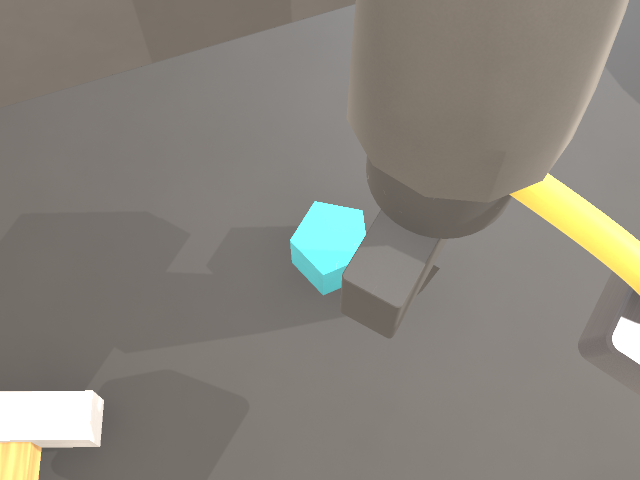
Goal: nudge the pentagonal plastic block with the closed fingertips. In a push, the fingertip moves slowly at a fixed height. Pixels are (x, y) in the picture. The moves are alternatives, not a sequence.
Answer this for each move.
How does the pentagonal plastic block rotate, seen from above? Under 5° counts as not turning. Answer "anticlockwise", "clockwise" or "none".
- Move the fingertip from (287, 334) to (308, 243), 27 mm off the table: clockwise
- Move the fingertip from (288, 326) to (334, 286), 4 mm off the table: anticlockwise
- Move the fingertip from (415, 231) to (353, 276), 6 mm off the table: clockwise
